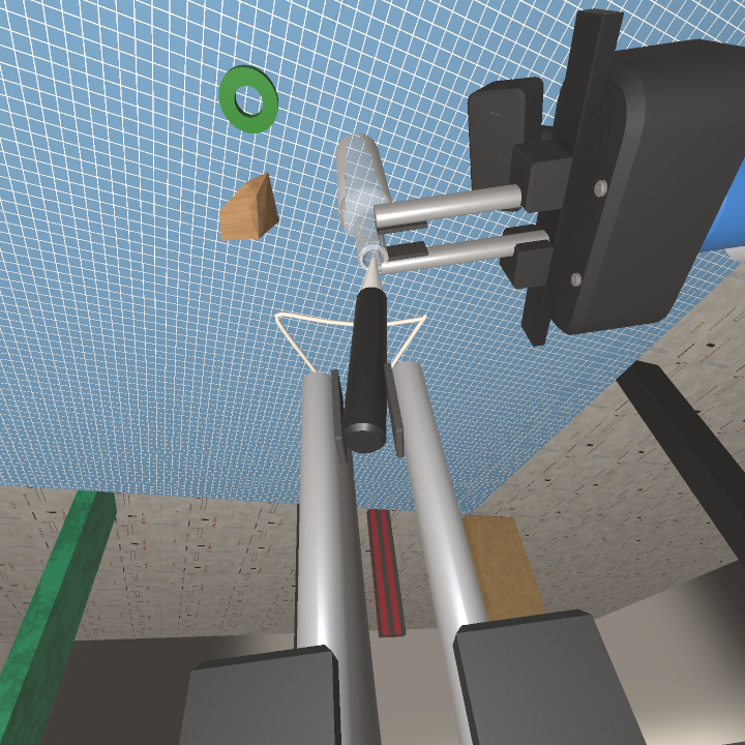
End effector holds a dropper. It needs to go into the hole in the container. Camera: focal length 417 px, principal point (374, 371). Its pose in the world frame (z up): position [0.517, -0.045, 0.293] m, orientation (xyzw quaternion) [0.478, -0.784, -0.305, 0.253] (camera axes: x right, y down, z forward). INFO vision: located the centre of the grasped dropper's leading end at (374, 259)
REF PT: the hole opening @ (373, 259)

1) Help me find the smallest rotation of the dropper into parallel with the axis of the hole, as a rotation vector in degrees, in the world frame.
[4, -6, 0]
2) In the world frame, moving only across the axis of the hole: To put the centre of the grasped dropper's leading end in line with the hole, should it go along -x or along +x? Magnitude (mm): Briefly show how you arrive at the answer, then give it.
Move right ≈ -0.2 mm, along [-0.29, -0.96, 0.02]
Move farther from the camera ≈ 5.7 mm, along [-0.96, 0.29, 0.04]
x: -0.2 × -0.29 + 5.7 × -0.96 = -5.4 mm
=> 5.4 mm -x
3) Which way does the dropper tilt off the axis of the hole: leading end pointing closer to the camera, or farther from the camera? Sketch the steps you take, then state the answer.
If it were straight, the dropper would be seen about 30° from end-on
It's seen about 26° from end-on
Its back end leans 30 - 26 = 4° closer to the camera, so its leading end points farther from the camera
=> Farther
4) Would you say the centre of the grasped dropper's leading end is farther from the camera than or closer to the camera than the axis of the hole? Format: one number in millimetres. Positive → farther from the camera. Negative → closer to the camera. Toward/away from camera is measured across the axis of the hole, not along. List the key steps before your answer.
Leading end at (374, 259), hole at (373, 259)
Gap along the axis ≈ 10.2 mm
Pushed straight in, it lands at (371, 244)
Its miss has a component of 14.5 px closer to the camera
Scale that way ≈ 2.55 px/mm
Offset = 14.5 / 2.55 = 5.7 mm
=> -5.7
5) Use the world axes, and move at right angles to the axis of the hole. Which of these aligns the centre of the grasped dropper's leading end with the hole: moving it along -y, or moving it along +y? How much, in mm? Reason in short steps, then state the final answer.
Move right ≈ -0.2 mm, along [-0.29, -0.96, 0.02]
Move farther from the camera ≈ 5.7 mm, along [-0.96, 0.29, 0.04]
y: -0.2 × -0.96 + 5.7 × 0.29 = 1.8 mm
=> 1.8 mm +y
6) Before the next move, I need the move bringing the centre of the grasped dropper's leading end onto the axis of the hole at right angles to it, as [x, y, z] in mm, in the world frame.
[-5.4, 1.9, 0.2]
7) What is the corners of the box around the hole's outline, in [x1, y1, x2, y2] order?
[362, 249, 384, 268]
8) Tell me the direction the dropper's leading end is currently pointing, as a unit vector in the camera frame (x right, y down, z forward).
[0.03, -0.66, 0.75]
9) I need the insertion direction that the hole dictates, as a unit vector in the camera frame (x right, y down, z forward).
[-0.08, -0.70, 0.71]
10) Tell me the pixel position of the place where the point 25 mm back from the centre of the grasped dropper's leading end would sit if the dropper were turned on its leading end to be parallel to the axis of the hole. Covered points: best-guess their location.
(380, 302)
